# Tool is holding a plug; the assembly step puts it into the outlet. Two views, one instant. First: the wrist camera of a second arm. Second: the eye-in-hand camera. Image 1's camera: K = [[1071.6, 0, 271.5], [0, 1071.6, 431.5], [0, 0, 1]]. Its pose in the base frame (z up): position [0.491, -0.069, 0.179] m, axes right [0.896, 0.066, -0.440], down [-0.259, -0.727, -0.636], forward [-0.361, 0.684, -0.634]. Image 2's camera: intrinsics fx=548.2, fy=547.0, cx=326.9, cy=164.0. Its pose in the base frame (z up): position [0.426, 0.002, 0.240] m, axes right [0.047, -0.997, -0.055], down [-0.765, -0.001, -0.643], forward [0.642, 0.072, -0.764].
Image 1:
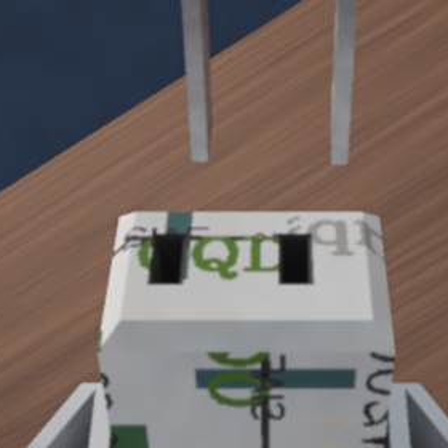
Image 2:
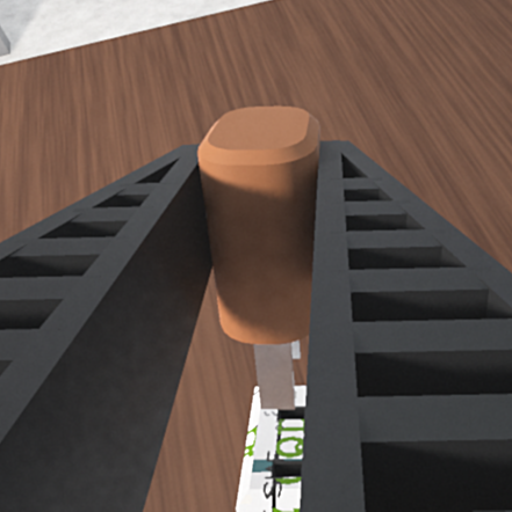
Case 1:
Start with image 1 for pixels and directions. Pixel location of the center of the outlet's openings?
(231, 258)

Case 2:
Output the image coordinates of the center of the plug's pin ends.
(270, 146)

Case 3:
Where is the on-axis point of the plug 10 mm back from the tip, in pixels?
(270, 44)

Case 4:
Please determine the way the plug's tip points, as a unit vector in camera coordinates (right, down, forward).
[0.00, 0.69, 0.73]

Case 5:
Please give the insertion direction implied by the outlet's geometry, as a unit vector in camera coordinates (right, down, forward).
[0.00, 0.69, 0.73]

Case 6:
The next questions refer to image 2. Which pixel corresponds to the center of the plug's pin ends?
(281, 381)

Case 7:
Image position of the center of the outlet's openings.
(295, 439)

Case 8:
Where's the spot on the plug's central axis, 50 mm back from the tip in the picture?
(262, 141)

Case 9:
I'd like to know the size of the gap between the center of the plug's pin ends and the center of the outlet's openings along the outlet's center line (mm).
11.2 mm

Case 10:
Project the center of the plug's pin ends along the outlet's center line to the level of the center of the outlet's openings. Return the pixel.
(285, 423)

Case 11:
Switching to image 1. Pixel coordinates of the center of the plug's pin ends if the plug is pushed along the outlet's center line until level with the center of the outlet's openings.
(270, 244)

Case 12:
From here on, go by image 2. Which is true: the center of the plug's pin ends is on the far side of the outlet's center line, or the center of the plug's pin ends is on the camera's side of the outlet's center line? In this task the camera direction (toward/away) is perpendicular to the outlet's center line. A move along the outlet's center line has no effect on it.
far side

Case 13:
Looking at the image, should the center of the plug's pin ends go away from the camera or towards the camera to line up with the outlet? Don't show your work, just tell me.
towards

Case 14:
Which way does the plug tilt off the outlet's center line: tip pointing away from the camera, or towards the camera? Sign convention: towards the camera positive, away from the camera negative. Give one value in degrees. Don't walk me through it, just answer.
0

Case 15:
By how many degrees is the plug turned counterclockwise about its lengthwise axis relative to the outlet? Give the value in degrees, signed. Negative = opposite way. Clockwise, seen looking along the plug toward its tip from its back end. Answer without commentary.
-2

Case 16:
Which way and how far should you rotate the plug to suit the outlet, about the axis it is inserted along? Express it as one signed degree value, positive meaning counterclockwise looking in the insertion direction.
+2°

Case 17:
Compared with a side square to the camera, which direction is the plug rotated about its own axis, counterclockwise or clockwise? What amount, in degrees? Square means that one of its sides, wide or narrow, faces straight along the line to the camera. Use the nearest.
clockwise, 10 deg
